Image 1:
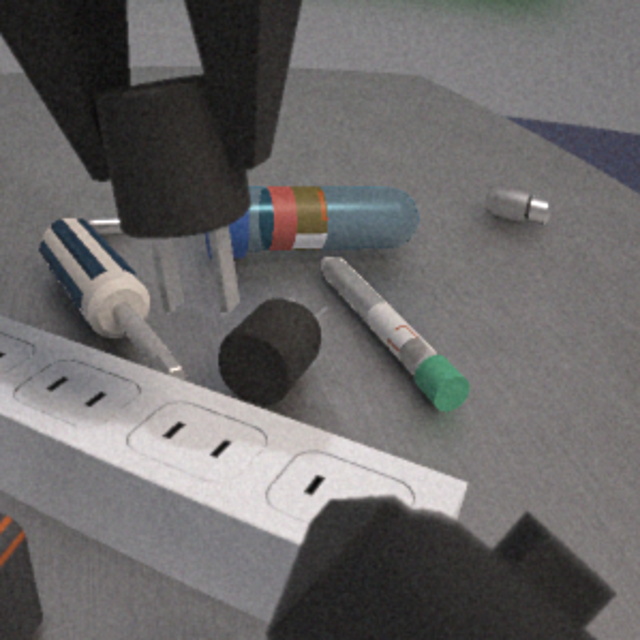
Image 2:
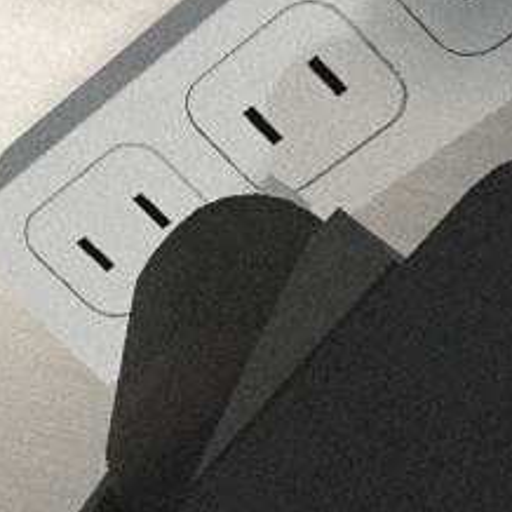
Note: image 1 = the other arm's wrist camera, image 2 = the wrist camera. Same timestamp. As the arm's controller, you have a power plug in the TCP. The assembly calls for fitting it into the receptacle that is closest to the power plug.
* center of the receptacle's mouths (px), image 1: (197,439)
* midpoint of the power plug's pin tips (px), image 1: (202,309)
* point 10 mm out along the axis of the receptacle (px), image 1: (197,403)
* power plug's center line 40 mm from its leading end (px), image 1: (168,113)
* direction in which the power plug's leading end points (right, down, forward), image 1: [0.14, 0.86, 0.48]
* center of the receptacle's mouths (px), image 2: (294,101)
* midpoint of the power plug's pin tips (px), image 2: (252,229)
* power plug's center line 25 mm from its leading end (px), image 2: (256,335)
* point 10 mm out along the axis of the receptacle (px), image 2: (286,133)
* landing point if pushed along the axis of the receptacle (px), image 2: (285,102)
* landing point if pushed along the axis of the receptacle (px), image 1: (199,442)
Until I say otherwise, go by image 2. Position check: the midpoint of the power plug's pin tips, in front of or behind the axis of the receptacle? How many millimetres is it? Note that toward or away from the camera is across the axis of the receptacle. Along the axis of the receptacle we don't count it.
behind, 1 mm
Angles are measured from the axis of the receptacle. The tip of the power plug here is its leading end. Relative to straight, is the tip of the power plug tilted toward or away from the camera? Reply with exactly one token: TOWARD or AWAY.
AWAY
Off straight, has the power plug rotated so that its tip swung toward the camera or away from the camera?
Away from the camera
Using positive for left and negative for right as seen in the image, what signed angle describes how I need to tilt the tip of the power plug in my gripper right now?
-7°
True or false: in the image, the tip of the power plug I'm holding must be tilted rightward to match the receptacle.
True
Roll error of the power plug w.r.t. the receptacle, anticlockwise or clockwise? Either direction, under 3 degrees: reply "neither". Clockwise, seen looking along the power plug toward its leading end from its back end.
anticlockwise
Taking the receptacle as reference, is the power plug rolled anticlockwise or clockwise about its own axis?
anticlockwise
